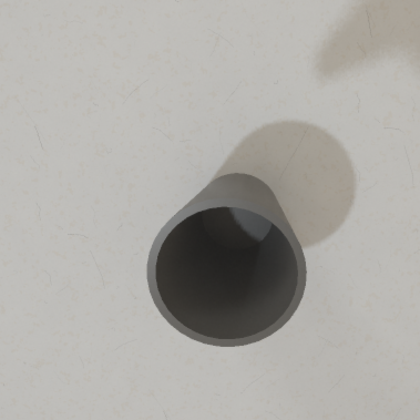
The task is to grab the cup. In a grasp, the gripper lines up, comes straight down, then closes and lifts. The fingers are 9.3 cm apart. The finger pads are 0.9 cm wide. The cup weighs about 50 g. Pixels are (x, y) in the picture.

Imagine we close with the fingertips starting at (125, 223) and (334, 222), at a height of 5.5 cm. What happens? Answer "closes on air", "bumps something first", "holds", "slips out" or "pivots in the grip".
holds
